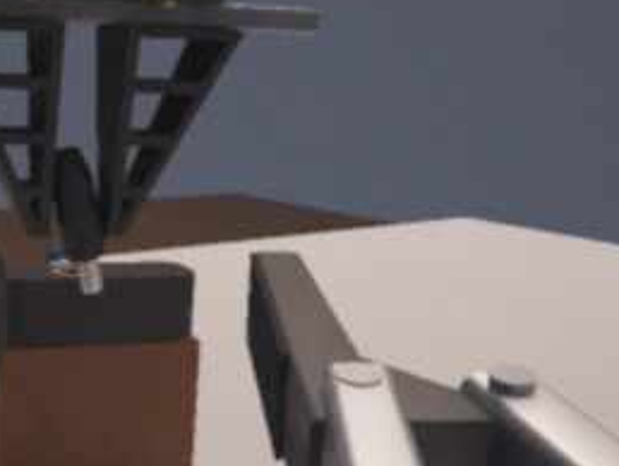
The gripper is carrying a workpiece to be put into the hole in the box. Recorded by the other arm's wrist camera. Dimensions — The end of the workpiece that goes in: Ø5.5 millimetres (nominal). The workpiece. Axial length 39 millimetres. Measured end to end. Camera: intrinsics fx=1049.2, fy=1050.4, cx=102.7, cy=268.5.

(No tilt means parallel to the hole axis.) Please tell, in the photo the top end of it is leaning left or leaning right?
left
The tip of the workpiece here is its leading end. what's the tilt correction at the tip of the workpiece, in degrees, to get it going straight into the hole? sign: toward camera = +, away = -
+13°
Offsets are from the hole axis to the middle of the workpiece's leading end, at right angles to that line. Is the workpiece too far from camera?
No
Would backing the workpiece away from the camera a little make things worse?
No
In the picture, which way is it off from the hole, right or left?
right
